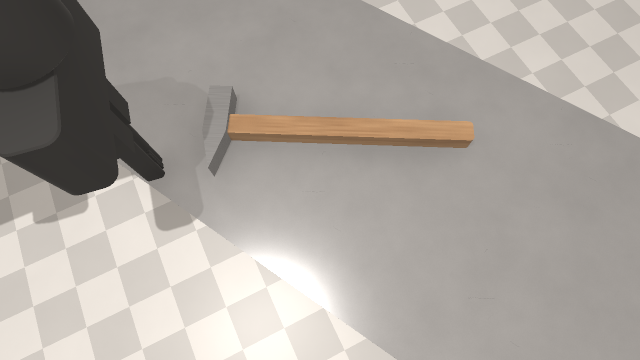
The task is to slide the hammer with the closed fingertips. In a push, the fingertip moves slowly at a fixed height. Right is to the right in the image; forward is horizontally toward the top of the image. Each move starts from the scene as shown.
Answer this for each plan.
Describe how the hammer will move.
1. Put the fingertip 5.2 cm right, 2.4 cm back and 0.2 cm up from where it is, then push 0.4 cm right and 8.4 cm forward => It slides, and turns clockwise by about 45° (seen from above).
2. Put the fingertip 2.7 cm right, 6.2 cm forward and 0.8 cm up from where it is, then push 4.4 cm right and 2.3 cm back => It slides along with almost no turn.
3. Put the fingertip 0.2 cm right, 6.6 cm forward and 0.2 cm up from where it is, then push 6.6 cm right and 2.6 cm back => It slides along with almost no turn.
